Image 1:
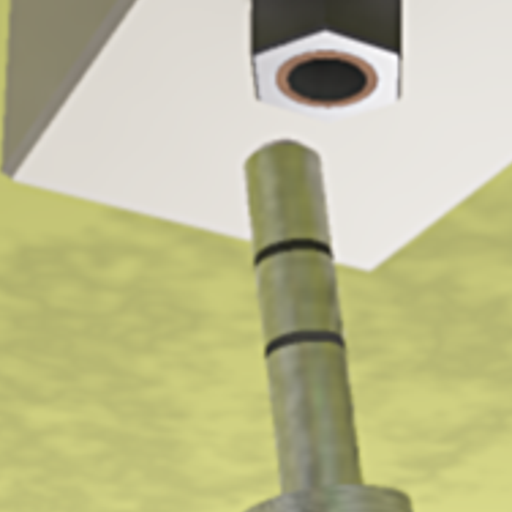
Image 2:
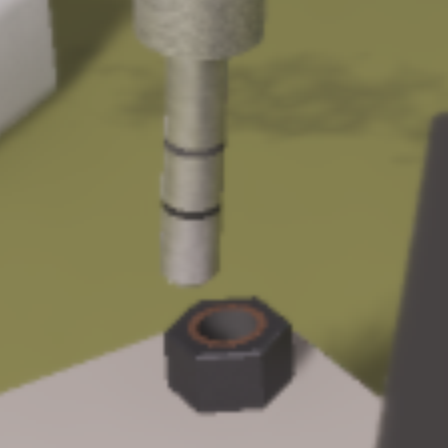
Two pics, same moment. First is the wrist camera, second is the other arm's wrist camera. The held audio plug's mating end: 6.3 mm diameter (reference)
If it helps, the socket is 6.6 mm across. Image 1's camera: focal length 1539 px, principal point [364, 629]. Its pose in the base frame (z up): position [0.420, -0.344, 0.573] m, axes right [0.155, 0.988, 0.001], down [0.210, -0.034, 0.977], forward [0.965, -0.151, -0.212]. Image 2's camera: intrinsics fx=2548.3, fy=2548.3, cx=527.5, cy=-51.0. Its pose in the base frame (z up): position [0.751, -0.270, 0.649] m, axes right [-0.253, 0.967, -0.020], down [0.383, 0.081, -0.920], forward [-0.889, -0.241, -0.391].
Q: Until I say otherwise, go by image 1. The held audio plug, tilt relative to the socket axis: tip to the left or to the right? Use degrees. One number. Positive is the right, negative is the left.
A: -7

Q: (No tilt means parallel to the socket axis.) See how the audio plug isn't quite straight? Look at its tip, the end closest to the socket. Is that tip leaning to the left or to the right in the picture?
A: Left

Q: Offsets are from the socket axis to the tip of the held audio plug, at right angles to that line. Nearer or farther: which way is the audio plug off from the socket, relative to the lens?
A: Farther

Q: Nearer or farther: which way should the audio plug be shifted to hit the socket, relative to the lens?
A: Nearer
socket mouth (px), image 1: [327, 79]
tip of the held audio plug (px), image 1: [281, 153]
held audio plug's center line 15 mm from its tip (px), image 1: [302, 328]
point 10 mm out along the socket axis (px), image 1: [326, 194]
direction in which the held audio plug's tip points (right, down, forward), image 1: [-0.12, -0.97, 0.21]
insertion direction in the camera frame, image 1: [0.00, -0.98, 0.21]
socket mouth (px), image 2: [227, 325]
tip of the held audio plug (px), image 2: [189, 275]
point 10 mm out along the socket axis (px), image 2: [221, 244]
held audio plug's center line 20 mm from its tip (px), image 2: [195, 113]
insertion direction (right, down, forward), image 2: [0.02, 0.92, 0.39]
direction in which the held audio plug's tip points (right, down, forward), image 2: [-0.09, 0.90, 0.43]
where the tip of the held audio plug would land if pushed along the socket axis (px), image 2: [193, 322]
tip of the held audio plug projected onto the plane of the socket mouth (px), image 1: [281, 86]

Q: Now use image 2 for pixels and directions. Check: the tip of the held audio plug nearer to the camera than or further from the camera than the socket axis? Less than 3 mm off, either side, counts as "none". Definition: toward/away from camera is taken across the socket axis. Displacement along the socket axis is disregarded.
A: none

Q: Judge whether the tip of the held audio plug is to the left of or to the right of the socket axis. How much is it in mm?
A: left, 4 mm

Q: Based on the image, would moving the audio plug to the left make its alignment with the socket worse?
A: Yes
